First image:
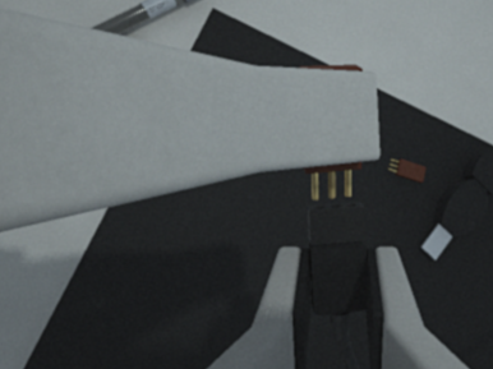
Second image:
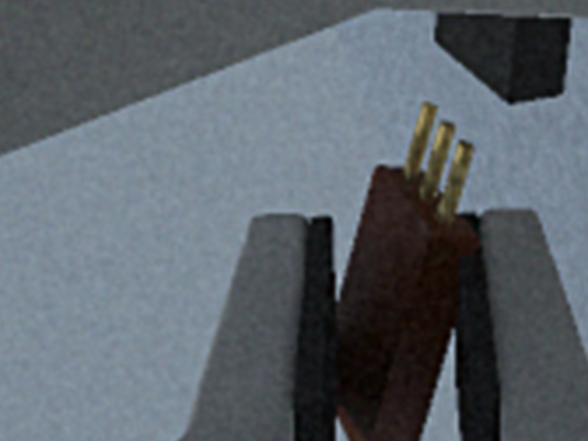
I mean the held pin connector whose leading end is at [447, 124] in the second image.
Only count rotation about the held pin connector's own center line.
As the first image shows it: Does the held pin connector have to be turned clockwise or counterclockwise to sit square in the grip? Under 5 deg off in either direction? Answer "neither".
Counterclockwise
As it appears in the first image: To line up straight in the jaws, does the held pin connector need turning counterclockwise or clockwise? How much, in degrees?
Counterclockwise, 22 deg
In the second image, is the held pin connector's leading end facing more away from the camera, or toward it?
Toward
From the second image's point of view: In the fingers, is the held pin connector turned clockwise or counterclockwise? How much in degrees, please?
Counterclockwise, 22 deg
